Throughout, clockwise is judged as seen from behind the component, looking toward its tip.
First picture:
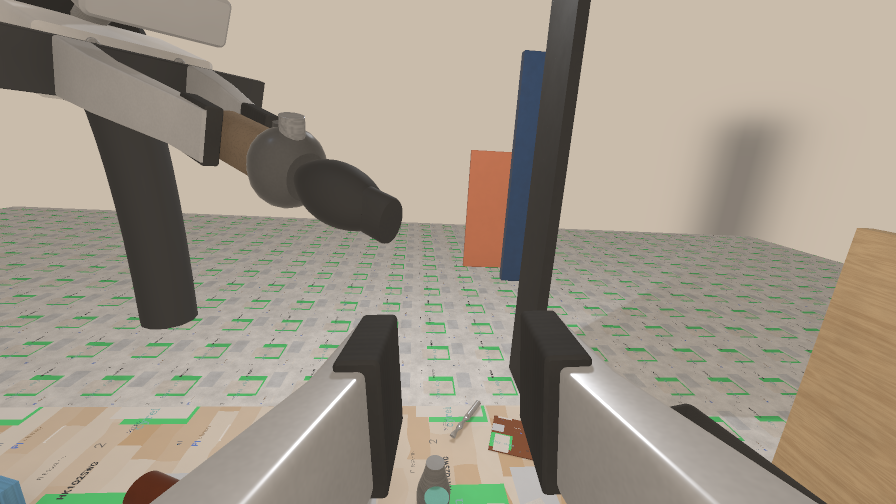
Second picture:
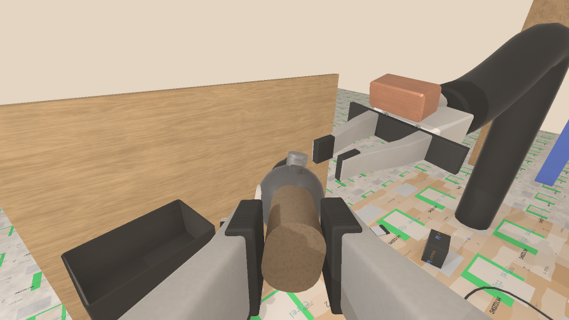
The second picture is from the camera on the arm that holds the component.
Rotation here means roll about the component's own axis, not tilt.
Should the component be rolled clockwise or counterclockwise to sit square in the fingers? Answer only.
counterclockwise
